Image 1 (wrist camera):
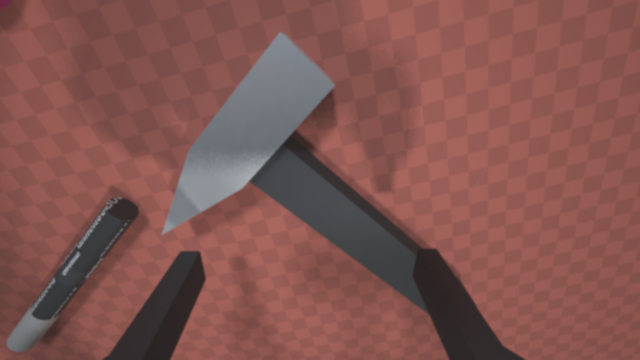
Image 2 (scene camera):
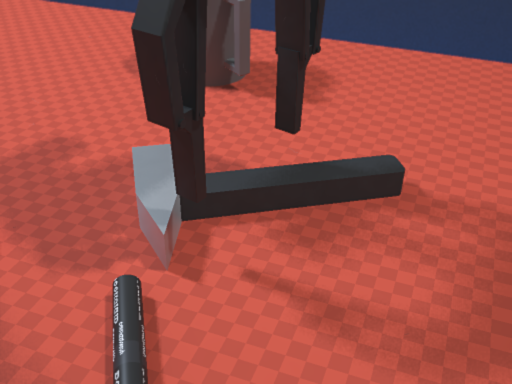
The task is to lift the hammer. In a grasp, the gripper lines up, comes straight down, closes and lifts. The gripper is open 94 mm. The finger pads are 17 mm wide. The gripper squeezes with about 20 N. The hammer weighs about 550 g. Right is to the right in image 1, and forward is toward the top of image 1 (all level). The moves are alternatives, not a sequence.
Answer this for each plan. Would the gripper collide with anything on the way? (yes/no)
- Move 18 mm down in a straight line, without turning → no
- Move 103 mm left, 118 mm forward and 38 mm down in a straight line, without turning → yes
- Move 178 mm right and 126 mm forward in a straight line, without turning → no
